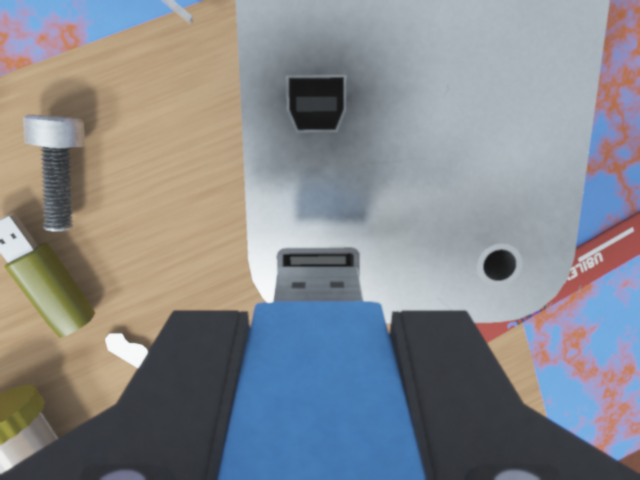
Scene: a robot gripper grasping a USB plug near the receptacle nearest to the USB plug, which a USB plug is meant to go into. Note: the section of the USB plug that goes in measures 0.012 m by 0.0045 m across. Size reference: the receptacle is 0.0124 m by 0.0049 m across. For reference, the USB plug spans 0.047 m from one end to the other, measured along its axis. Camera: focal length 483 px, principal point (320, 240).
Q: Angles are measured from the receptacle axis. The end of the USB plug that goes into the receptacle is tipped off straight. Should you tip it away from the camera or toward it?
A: away
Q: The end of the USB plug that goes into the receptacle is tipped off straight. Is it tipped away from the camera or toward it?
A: toward
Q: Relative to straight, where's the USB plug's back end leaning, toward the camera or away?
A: It's leaning away from the camera.
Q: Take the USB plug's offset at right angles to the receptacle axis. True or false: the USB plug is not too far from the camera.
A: True
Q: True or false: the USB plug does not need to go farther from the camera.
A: False
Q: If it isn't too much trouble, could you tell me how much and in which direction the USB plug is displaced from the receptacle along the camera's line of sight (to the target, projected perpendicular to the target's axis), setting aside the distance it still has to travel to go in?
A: 1.8 mm toward the camera
